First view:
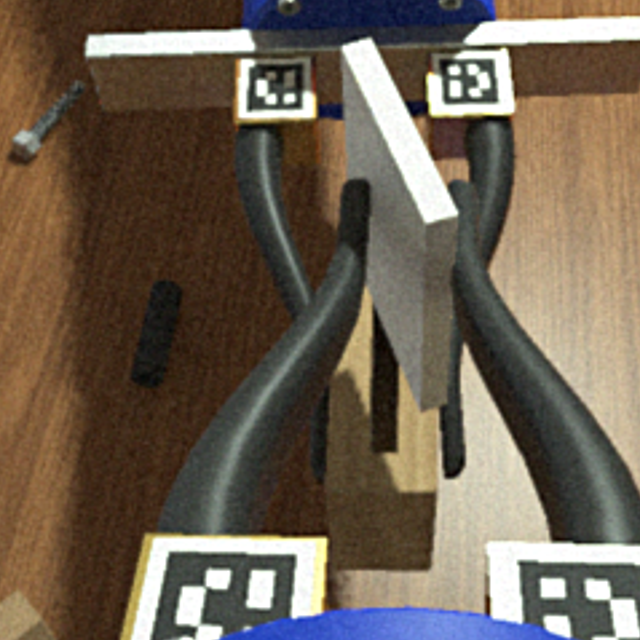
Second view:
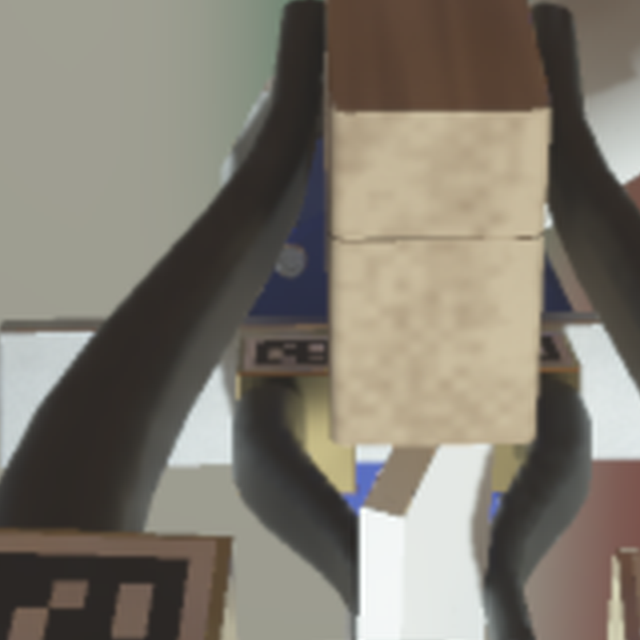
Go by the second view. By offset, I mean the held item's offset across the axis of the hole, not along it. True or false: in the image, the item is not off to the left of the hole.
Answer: True

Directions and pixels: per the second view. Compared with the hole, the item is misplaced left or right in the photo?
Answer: Right

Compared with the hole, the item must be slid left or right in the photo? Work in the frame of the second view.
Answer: Left

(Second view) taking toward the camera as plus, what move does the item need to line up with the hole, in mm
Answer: +1.1 mm

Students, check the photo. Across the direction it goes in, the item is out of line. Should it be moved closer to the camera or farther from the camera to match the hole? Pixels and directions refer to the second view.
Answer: Closer

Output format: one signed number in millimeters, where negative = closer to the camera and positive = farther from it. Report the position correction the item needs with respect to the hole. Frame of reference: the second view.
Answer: -1.1
